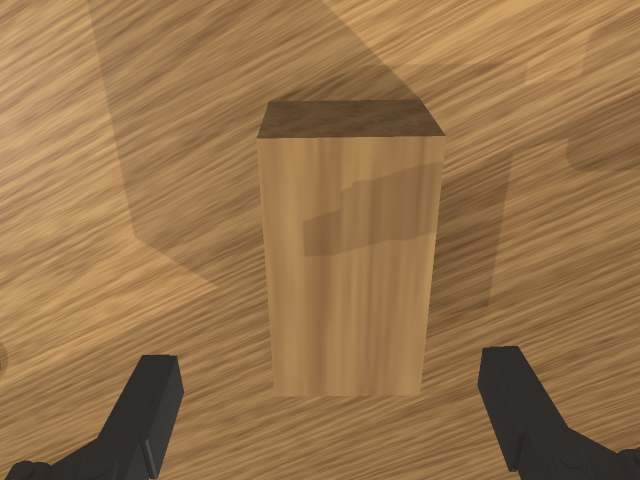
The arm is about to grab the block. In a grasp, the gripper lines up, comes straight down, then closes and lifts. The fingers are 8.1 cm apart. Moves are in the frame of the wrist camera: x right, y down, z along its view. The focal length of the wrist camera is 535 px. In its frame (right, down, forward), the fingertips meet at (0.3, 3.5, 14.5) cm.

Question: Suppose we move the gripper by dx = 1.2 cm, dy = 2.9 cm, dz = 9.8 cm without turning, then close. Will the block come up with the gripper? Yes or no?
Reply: No

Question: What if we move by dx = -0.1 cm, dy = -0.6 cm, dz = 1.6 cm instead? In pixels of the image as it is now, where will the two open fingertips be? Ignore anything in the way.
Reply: (189, 340) and (458, 333)

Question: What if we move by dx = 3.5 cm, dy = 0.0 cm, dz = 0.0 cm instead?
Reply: (307, 373) and (607, 366)

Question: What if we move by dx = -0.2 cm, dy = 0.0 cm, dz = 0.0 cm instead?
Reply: (172, 373) and (471, 366)

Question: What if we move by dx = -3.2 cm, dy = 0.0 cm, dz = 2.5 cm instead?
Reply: (101, 354) and (356, 347)
